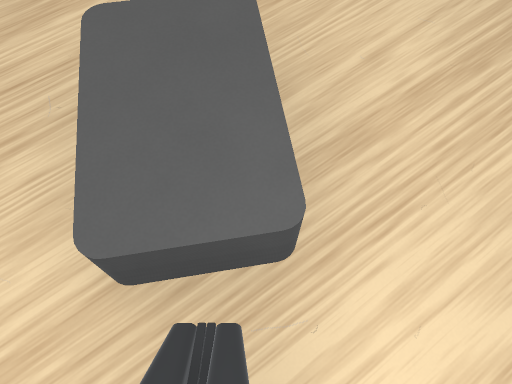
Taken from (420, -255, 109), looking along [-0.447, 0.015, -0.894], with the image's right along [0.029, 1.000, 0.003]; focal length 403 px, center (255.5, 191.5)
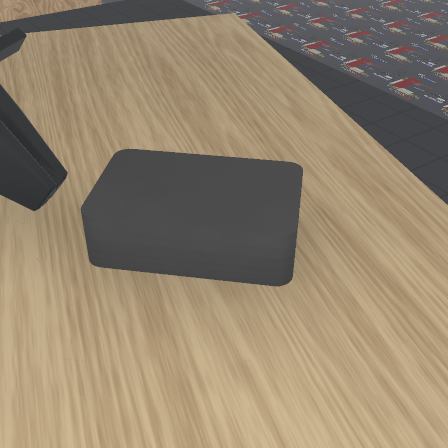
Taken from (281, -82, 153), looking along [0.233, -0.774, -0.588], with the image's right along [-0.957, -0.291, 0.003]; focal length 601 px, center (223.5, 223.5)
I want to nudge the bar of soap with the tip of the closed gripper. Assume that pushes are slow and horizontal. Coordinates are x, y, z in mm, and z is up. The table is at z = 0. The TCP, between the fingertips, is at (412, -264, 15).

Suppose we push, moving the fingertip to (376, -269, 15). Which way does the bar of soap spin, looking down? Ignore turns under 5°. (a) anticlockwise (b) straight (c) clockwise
b

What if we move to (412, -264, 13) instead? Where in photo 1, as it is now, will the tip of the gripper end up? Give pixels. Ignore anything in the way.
(209, 351)
